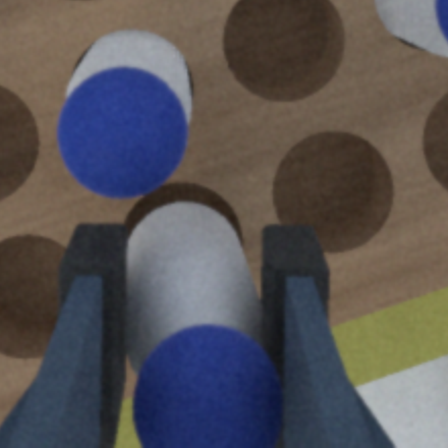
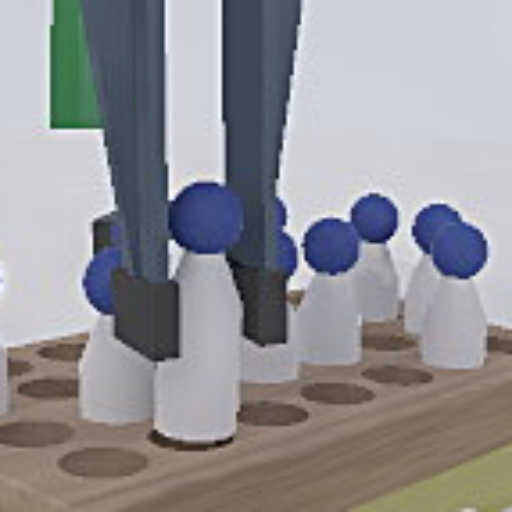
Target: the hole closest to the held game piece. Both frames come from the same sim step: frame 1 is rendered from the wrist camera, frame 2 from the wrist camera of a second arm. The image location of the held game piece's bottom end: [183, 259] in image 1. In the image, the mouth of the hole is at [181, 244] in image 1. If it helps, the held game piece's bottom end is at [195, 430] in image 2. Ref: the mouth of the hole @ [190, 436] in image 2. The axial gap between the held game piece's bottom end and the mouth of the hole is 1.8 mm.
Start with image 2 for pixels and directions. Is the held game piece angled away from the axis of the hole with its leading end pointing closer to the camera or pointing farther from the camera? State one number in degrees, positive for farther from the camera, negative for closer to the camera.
-1
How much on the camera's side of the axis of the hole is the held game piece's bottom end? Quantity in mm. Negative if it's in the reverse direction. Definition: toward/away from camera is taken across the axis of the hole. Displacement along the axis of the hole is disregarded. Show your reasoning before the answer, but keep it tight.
Image 2: leading end at [195, 430], hole at [190, 436]
Image 1: leading end at [183, 259], hole at [181, 244]
Let g be the gap along the axis, d the offset away from image 2's camera, and s the offset to the right in image 2
s ≈ 0.9 mm
In image 2 it looks 1.3 mm out along the axis: 0.95 g + 0.32 d = 1.3
In image 1 it looks 2.1 mm out along the axis: 0.3 g - 0.84 d + 0.45 s = 2.1
Solving: g = 1.8 mm, d = -1.4 mm
Final answer: 1.4
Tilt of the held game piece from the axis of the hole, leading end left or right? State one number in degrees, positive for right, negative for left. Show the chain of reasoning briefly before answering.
Leading end at [195, 430]
30 mm back along its center line: [202, 281]
If it were straight, that would be at [197, 282]
The difference has a component of 5.5 px right
At about 5.19 px/mm, that's 5.5 / 5.19 = 1.1 mm
Its rear end leans asin(1.1 / 30) = 2° that way, so its leading end points left
Final answer: -2
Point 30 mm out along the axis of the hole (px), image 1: [185, 329]
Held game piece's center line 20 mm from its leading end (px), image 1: [192, 315]
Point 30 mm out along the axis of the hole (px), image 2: [192, 290]
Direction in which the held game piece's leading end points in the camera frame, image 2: [-0.06, 0.96, 0.28]
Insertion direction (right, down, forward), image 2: [-0.02, 0.95, 0.30]
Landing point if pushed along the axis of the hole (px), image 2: [195, 438]
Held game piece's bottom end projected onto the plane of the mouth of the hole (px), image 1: [183, 255]
